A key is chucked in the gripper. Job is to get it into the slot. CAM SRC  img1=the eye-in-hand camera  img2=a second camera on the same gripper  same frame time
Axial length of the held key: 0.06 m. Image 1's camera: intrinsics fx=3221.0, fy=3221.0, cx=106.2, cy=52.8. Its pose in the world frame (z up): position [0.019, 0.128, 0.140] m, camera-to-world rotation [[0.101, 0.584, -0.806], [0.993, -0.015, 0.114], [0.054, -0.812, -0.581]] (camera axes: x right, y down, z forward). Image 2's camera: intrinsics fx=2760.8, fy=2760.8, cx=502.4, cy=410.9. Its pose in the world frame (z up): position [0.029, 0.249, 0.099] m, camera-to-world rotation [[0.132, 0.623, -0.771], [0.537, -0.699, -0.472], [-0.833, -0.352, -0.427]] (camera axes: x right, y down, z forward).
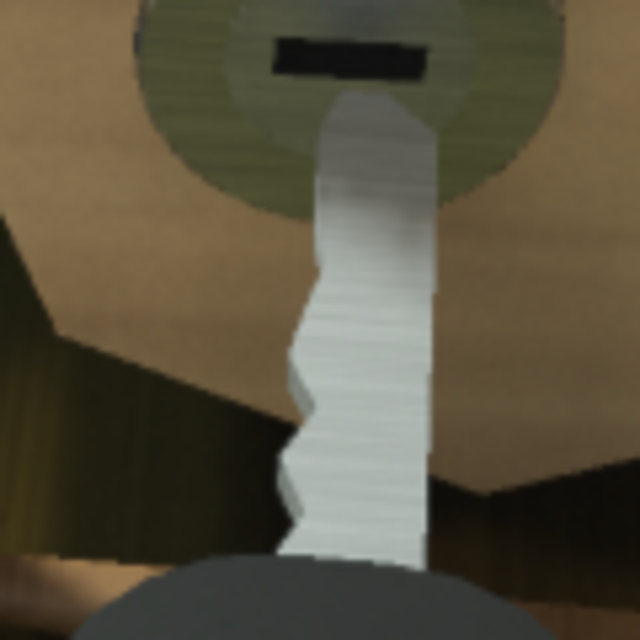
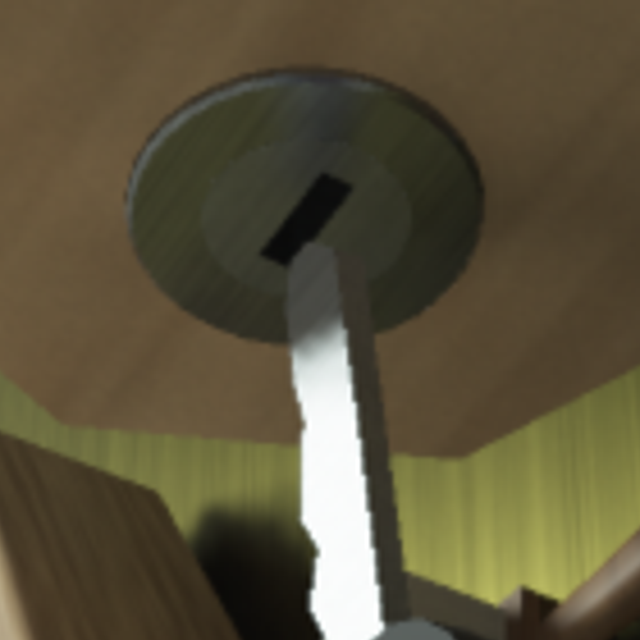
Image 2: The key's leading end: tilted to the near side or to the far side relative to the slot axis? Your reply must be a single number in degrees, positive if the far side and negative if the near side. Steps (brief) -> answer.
If it were straight, the key would be seen about 42° from end-on
It's seen about 49° from end-on
Its back end leans 49 - 42 = 7° to the far side, so its leading end points to the near side
Final answer: -7

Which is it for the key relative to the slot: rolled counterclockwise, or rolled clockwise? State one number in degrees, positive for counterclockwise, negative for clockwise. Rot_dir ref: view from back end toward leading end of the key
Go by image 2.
2

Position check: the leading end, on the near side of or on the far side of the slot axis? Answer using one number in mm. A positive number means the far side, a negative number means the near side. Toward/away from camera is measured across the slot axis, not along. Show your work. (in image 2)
Image 2: leading end at (313, 256), slot at (306, 220)
Image 1: leading end at (364, 106), slot at (350, 59)
Let g be the gap along the axis, d the offset away from image 2's camera, and s the offset to the right in image 2
s ≈ 0.4 mm
In image 2 it looks 2.4 mm out along the axis: 0.65 g + 0.76 d = 2.4
In image 1 it looks 0.6 mm across the axis (right is positive): -0.92 d + 0.39 s = 0.6
Solving: g = 4.3 mm, d = -0.5 mm
Final answer: -0.5

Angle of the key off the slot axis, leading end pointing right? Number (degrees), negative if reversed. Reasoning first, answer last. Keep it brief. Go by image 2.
Leading end at (313, 256)
20 mm back along its center line: (342, 499)
If it were straight, that would be at (319, 473)
The difference has a component of 23.0 px right
At about 16.25 px/mm, that's 23.0 / 16.25 = 1.4 mm
Its back end leans asin(1.4 / 20) = 4° that way, so its leading end points left
Final answer: -4
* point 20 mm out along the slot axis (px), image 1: (366, 288)
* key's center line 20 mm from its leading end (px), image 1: (348, 378)
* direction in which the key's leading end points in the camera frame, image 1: [0.10, -0.67, 0.73]
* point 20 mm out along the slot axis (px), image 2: (311, 430)
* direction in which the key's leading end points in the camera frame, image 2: [-0.13, -0.79, 0.61]
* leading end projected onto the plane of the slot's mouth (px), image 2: (312, 215)
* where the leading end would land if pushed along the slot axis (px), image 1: (360, 62)
